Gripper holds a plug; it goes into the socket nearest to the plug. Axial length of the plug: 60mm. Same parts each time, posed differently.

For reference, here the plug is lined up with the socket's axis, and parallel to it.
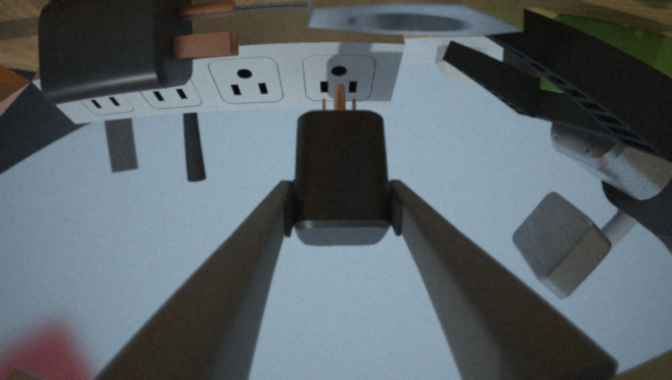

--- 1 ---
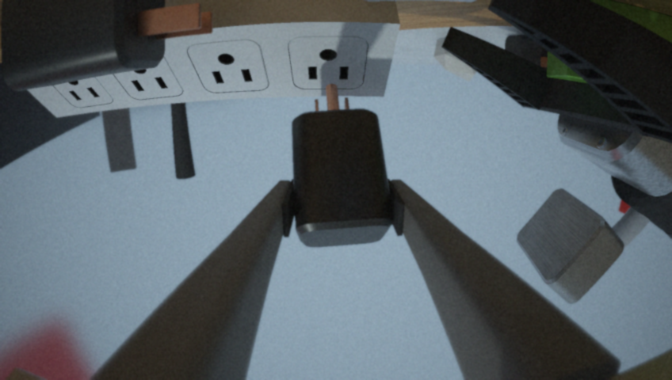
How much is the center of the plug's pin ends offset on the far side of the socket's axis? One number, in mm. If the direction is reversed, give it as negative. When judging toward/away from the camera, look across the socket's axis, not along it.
13
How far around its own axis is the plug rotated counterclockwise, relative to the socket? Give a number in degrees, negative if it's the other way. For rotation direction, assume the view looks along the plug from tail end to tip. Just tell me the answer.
0
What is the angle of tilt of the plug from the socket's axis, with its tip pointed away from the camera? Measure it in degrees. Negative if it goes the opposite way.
-1
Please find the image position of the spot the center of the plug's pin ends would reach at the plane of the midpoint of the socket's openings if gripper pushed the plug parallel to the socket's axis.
(331, 84)
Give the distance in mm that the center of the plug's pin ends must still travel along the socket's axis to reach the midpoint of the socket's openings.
6 mm

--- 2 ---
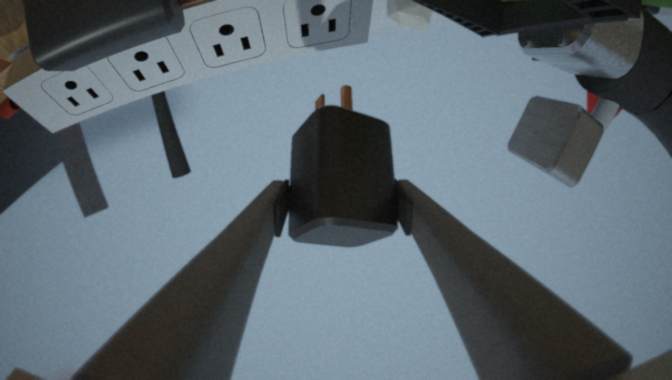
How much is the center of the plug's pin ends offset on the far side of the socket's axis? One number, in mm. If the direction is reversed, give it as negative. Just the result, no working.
12
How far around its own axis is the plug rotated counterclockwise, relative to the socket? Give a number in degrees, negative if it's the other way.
-28
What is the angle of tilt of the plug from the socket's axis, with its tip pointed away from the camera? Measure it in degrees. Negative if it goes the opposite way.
5
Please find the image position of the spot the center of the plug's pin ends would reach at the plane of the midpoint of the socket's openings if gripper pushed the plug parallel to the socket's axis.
(319, 38)
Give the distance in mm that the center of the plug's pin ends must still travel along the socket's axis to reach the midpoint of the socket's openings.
35 mm

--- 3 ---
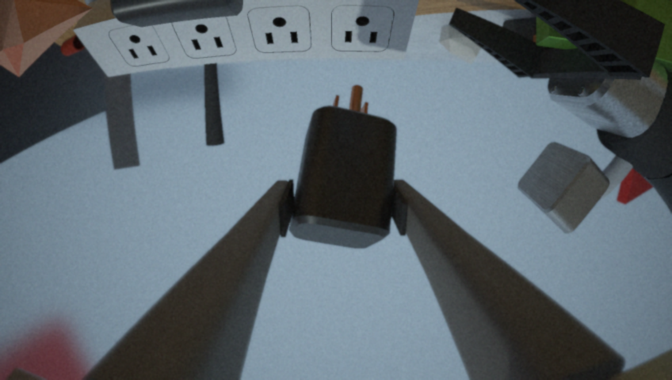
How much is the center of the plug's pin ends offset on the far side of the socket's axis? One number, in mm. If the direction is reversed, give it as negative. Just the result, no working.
-3
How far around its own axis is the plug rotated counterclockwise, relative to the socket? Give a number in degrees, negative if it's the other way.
-12
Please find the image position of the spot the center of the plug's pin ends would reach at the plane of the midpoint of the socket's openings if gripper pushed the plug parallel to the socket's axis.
(350, 26)
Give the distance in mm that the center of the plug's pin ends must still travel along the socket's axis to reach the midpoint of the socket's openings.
43 mm

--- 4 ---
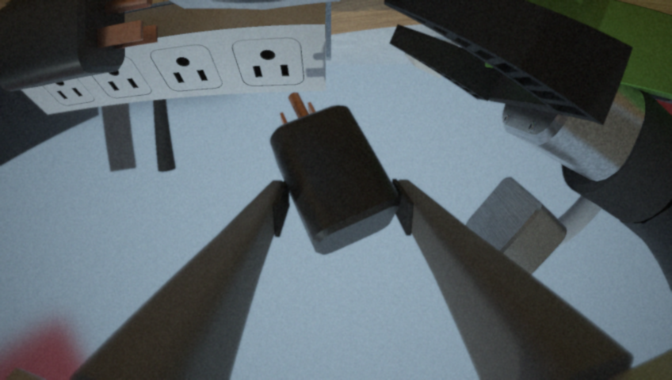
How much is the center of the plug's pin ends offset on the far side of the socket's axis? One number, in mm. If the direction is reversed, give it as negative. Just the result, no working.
0
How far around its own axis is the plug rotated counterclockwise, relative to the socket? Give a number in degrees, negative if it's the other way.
0
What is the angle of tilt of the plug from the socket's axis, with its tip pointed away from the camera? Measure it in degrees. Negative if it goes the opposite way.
6
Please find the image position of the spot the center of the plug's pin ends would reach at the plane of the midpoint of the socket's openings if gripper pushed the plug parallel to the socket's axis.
(297, 66)
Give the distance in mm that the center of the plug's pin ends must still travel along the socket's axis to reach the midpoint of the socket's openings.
21 mm
